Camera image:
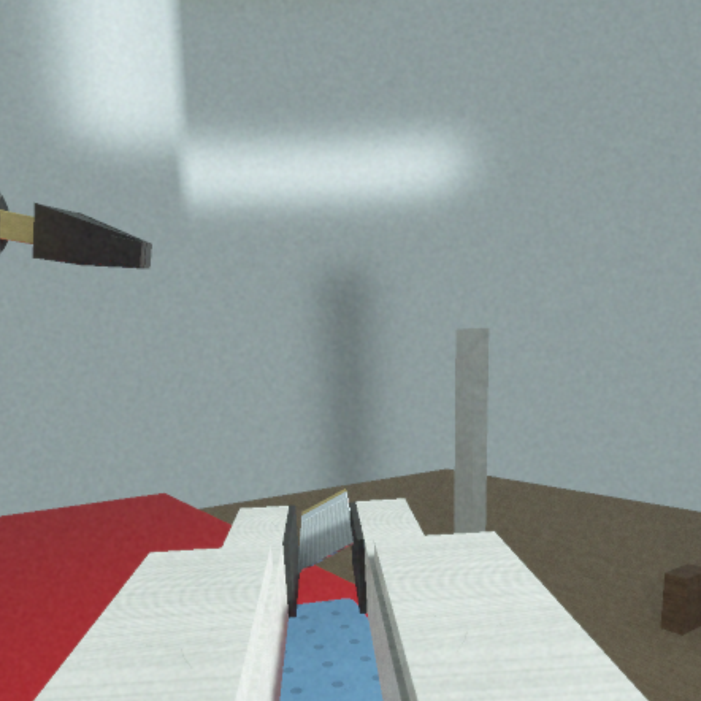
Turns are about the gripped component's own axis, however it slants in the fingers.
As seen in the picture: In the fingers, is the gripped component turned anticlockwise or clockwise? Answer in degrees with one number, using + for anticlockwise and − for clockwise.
26.1
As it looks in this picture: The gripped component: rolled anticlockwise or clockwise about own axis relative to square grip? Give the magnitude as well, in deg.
26.1° anticlockwise
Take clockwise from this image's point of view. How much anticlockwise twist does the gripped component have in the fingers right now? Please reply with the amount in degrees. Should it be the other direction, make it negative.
26.1
